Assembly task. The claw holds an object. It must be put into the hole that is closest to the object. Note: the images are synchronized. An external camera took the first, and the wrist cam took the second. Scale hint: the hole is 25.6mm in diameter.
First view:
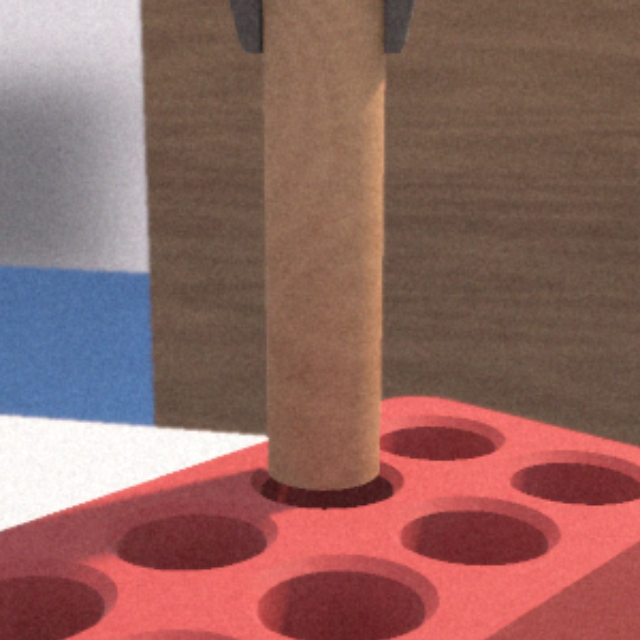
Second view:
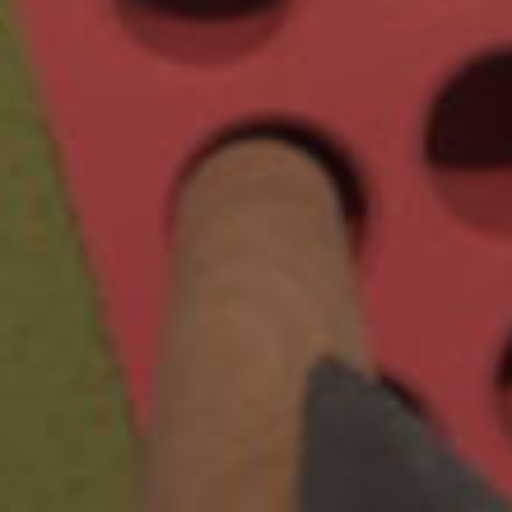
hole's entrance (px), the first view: (327, 479)
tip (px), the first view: (323, 469)
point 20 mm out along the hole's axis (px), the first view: (327, 379)
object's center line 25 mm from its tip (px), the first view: (323, 344)
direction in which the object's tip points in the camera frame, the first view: [0.00, 0.97, 0.23]
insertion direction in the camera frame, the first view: [0.00, 0.97, 0.23]
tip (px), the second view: (259, 222)
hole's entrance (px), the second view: (274, 222)
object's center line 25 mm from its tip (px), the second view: (261, 288)
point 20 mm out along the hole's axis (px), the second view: (276, 272)
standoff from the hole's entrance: 1 mm
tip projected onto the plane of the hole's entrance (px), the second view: (259, 219)
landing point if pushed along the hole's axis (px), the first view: (323, 475)
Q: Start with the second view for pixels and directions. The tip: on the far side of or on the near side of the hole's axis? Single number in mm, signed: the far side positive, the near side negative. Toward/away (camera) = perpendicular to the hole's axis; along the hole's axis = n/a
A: 0
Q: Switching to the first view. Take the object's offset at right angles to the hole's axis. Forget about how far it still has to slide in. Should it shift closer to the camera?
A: Yes
